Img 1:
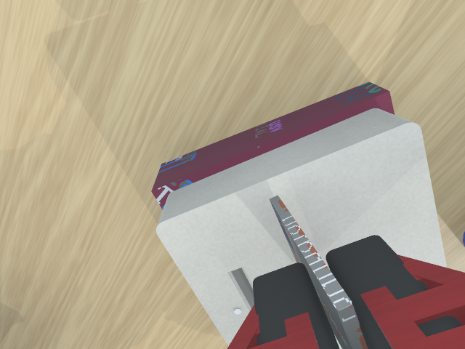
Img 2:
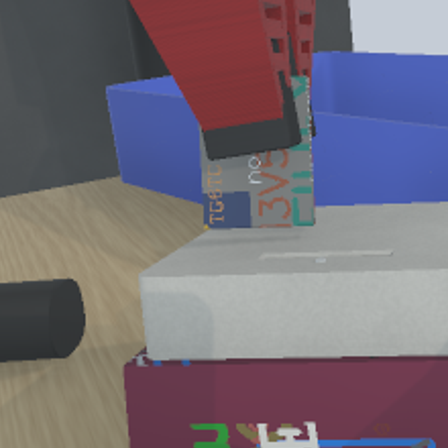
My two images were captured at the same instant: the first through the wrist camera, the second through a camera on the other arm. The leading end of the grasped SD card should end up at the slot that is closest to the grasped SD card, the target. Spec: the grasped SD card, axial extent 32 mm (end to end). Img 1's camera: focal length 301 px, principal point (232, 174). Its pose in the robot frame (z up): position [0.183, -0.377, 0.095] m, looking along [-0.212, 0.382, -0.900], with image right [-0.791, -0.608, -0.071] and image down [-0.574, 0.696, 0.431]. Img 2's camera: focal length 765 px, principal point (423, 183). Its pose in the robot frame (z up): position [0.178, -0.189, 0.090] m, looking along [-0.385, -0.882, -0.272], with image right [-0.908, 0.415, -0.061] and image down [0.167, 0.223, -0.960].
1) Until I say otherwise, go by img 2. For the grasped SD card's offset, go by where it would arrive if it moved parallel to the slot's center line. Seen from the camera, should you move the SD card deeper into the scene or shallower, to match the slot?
Shallower
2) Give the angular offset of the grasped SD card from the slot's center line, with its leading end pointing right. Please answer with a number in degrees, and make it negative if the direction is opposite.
-1.9
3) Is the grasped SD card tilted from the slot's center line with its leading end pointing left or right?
left
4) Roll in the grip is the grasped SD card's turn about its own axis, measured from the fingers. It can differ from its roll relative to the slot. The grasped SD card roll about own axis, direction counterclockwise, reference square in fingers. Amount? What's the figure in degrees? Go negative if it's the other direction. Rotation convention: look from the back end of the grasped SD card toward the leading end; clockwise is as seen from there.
0.0
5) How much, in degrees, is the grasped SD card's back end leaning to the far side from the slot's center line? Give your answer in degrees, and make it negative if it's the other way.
6.6
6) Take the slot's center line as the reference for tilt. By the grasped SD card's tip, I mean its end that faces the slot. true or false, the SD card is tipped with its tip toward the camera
true
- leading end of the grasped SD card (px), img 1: (291, 238)
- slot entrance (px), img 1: (254, 304)
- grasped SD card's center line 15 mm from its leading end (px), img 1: (316, 281)
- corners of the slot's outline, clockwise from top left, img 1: (231, 273), (241, 269), (275, 332), (265, 335)
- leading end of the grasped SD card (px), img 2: (259, 227)
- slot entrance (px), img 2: (326, 254)
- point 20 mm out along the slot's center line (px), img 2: (318, 152)
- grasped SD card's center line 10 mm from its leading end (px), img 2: (257, 181)
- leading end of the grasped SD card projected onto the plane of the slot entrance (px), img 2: (260, 237)
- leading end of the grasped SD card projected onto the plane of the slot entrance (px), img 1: (288, 232)
